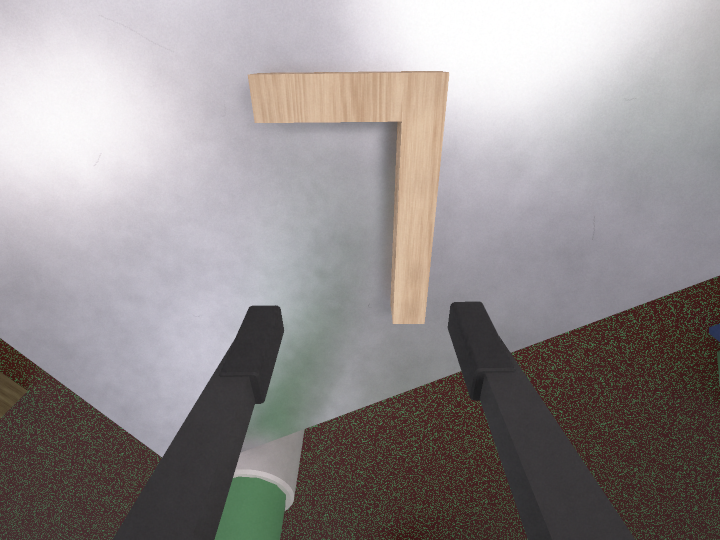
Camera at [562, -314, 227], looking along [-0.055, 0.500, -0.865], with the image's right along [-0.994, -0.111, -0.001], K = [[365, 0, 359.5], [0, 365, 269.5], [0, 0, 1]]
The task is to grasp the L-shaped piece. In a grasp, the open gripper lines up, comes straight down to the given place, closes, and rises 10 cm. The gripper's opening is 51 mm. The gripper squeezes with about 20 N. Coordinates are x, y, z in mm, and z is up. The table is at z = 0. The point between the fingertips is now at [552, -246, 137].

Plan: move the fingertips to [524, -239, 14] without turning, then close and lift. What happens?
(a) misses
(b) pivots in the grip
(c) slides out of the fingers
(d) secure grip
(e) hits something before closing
d

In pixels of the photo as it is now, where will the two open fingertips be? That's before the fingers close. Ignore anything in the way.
[365, 208] and [448, 206]
